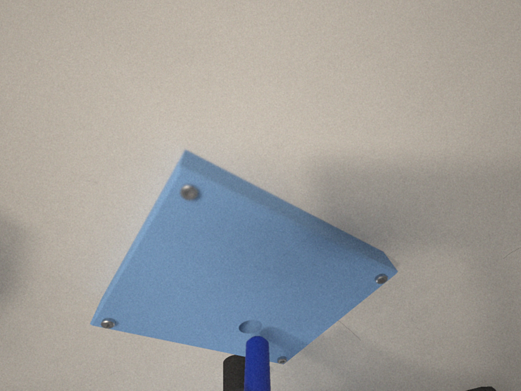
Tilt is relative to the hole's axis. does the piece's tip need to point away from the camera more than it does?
no
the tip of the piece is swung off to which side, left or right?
right
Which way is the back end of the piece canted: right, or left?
It's canted left.
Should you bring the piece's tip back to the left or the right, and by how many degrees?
The left, 7°
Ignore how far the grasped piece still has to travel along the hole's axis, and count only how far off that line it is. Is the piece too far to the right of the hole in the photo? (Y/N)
Y
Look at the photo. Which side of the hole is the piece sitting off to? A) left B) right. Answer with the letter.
B
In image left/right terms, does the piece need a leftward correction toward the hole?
Yes
